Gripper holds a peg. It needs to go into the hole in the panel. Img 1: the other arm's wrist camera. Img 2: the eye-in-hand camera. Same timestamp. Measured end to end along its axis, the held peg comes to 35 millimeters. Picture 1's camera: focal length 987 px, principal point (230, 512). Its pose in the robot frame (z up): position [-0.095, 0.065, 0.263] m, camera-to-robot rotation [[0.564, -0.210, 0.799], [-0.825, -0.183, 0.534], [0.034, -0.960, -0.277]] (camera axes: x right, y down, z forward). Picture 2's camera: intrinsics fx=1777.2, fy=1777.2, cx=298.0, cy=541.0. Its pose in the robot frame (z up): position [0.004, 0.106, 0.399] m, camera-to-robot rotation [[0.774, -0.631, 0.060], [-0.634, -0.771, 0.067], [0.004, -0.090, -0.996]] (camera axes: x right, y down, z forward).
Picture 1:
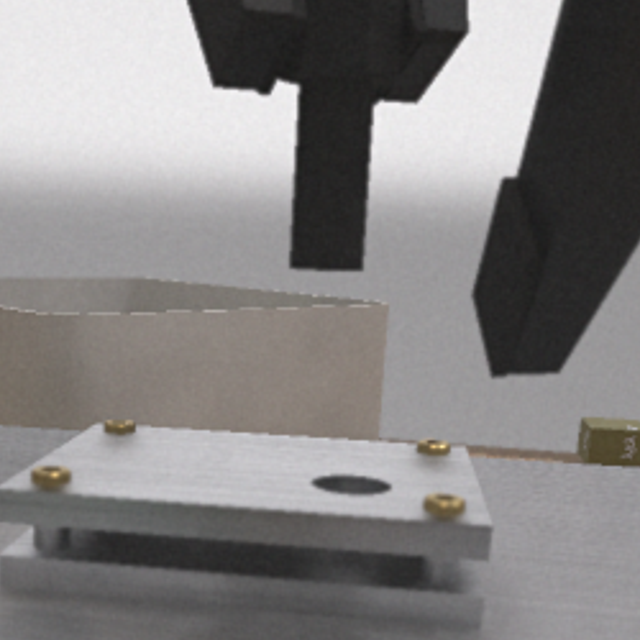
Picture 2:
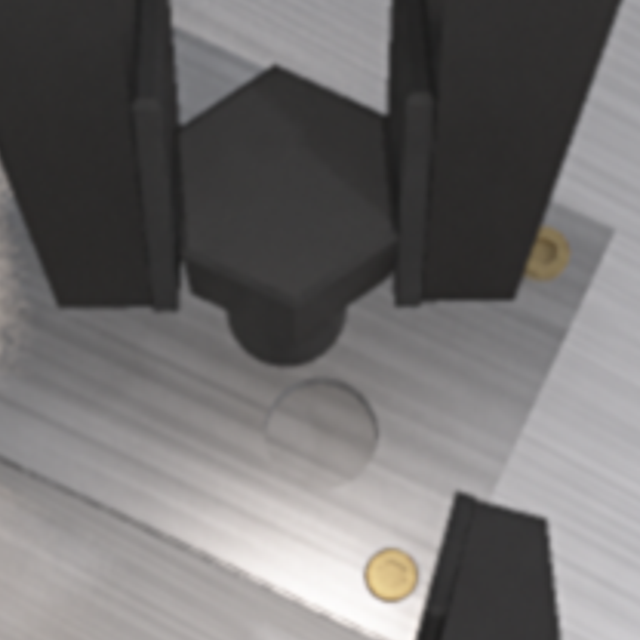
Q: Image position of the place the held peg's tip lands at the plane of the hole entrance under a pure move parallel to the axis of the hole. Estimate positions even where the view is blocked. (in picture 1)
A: (313, 475)
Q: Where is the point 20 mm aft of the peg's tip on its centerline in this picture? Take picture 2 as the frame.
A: (285, 244)
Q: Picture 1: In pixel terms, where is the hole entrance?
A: (351, 484)
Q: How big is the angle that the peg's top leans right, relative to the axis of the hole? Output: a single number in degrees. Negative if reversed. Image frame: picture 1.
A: 0
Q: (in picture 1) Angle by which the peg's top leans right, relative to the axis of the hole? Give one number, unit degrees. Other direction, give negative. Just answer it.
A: 0
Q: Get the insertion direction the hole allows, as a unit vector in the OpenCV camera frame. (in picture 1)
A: [-0.03, 0.96, 0.28]
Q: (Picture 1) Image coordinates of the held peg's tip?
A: (325, 269)
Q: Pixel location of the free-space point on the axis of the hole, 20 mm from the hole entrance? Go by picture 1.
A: (361, 337)
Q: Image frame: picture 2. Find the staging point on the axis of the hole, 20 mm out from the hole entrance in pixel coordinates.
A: (324, 397)
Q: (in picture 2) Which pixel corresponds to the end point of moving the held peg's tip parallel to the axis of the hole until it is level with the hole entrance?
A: (287, 372)
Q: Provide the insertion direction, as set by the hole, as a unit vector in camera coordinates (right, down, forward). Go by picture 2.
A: [0.00, 0.09, 1.00]
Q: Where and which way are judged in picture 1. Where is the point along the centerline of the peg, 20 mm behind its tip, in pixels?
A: (335, 108)
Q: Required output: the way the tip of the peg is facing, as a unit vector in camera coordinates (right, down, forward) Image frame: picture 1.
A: [-0.03, 0.96, 0.28]
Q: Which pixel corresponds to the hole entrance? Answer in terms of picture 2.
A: (321, 433)
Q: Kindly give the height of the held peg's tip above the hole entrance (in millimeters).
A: 28.2
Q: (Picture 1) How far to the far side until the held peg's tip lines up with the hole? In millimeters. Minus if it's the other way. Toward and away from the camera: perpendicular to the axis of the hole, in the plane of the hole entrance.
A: -4.2
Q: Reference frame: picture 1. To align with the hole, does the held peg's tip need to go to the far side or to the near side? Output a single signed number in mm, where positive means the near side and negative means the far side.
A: 4.2
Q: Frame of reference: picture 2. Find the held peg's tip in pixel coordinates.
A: (286, 307)
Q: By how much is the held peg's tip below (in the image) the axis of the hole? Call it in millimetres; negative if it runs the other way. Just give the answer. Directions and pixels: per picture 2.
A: -5.9
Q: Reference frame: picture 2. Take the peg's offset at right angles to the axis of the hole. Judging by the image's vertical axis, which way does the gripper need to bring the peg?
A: Down
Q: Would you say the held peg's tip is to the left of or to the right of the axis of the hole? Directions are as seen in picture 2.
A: Left
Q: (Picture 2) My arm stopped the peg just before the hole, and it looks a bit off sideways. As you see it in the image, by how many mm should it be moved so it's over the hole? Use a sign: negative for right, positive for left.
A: -3.3 mm
